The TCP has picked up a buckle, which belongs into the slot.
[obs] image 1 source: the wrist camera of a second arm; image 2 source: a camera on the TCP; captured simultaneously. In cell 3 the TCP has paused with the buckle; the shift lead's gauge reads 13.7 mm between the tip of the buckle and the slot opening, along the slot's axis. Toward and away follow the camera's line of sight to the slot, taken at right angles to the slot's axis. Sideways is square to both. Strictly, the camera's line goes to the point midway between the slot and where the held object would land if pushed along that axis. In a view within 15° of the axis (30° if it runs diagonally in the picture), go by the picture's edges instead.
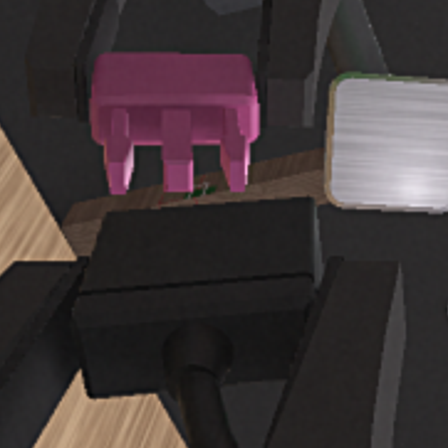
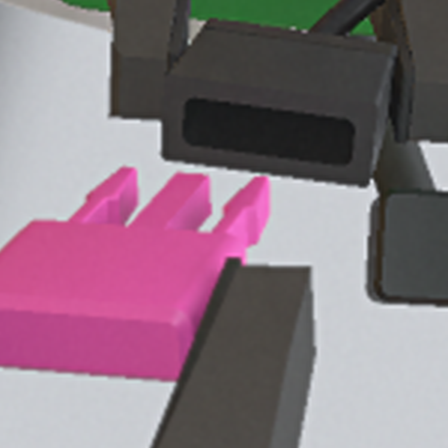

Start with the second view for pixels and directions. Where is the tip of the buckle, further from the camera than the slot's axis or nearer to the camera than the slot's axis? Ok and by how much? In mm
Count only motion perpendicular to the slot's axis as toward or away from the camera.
4.3 mm further
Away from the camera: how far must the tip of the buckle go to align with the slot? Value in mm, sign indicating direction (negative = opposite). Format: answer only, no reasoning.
-4.3
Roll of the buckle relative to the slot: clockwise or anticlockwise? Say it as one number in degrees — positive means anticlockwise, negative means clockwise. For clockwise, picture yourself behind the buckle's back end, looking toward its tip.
6.7
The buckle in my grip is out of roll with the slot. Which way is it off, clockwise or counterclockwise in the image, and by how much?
Counterclockwise, by 6.7°.
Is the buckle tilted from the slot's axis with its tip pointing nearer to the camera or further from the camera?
Nearer
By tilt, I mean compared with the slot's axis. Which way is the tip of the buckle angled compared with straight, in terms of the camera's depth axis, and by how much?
Toward the camera, 3.2°
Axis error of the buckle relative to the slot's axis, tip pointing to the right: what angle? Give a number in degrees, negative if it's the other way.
5.6
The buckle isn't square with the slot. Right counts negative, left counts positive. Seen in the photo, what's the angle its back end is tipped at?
5.6°
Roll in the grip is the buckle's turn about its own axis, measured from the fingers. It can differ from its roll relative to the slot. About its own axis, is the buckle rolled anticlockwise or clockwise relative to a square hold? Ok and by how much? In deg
0.2° clockwise
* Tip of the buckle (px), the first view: (178, 177)
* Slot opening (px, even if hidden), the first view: (215, 242)
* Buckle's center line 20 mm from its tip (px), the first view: (175, 114)
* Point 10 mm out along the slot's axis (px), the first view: (221, 205)
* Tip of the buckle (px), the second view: (195, 191)
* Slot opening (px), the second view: (268, 132)
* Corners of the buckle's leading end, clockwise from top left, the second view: (120, 166), (269, 176), (271, 216), (123, 204)
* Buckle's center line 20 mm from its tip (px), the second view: (128, 269)
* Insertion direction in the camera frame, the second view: [0.00, -0.39, 0.92]
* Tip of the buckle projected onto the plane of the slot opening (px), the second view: (220, 146)
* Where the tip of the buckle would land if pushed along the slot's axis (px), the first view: (166, 228)
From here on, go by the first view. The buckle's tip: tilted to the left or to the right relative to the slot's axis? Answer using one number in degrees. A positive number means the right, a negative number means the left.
6.4
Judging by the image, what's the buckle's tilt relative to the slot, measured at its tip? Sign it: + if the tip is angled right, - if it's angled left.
6.4°
